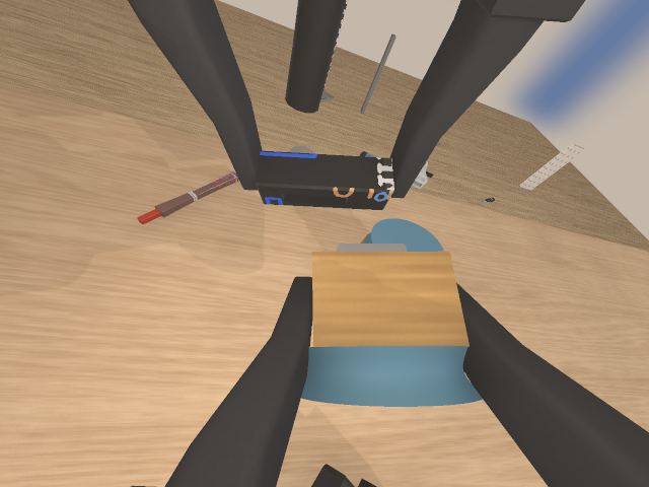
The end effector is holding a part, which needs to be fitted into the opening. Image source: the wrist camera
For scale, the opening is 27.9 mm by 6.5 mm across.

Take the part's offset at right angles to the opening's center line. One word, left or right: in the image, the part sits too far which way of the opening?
right
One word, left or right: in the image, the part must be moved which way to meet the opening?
left
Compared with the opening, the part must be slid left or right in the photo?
Left
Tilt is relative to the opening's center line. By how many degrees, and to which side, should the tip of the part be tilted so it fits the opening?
3° to the right
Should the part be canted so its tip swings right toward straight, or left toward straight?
Right
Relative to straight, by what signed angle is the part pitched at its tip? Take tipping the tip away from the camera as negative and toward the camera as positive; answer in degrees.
-4°
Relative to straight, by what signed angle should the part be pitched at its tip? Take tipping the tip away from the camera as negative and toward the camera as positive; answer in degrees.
+4°
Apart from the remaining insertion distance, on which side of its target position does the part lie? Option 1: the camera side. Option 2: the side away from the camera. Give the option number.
2
